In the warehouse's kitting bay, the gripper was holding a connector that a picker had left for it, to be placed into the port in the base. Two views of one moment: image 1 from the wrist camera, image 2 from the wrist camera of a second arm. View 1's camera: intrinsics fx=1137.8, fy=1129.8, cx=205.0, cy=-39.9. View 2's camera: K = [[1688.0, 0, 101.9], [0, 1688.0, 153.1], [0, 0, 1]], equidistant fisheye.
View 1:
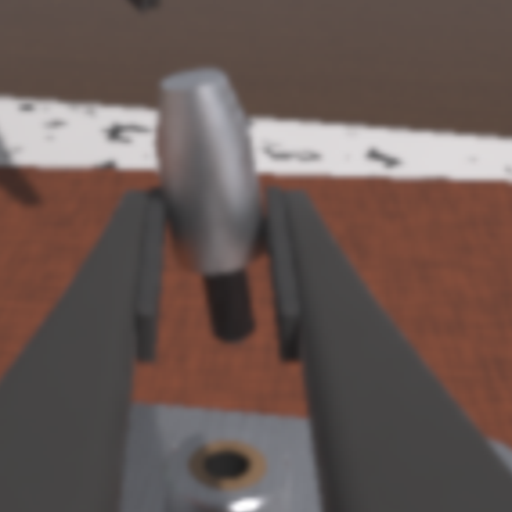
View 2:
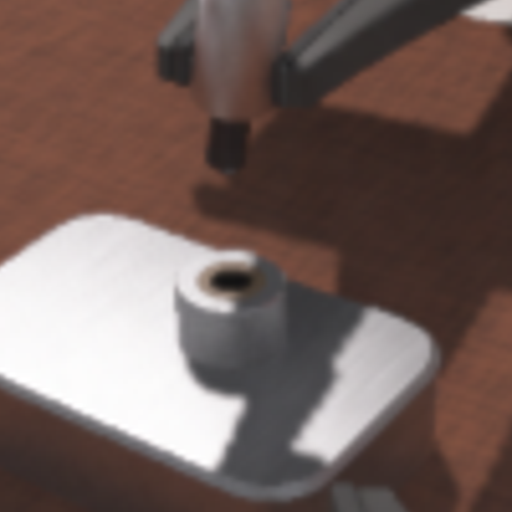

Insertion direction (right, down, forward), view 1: [0.00, 0.98, 0.20]
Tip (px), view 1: (234, 335)
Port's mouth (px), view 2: (231, 280)
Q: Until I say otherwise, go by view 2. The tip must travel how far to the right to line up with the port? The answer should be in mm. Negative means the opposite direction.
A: 1
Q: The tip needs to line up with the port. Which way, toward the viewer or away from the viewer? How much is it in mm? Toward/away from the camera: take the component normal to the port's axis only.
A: 1 mm toward
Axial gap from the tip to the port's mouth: 18 mm
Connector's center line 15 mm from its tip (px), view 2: (236, 70)
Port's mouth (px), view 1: (227, 464)
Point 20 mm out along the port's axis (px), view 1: (227, 318)
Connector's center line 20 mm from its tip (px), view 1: (209, 180)
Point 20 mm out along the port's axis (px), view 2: (228, 154)
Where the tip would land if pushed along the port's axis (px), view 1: (234, 467)
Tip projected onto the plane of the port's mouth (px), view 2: (226, 277)
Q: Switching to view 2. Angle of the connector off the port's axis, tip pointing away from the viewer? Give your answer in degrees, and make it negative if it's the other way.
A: 6
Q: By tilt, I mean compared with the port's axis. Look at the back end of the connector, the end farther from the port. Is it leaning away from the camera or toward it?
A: Toward it
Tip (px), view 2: (224, 165)
